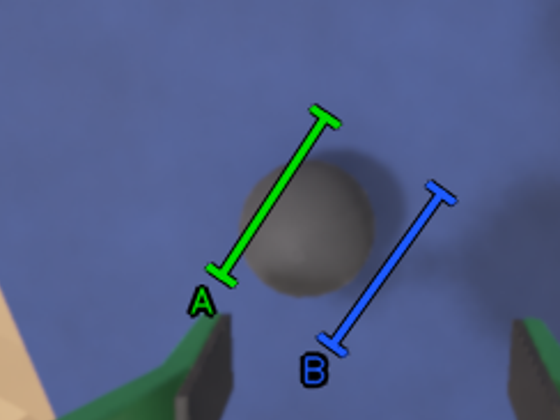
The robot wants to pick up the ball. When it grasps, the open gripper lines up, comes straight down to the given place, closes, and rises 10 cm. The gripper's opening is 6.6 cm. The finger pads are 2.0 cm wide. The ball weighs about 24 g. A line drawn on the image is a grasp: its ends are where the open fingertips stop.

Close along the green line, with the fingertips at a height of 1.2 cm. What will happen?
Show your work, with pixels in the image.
Open fingertips: [221, 275] and [325, 116]
Way in: clear.
The fingers overlap it by 3.0 cm from their tips.
Width at the pads: 4.0 cm
Once gripped, the pads press on it about 20° from head-on.
Weight: about 24 g
Center of mass: [308, 227], 1.4 cm horizontally from the middle of where it's gripped
The pads can hold that.
Answer: It's held firmly, and lifts cleanly.
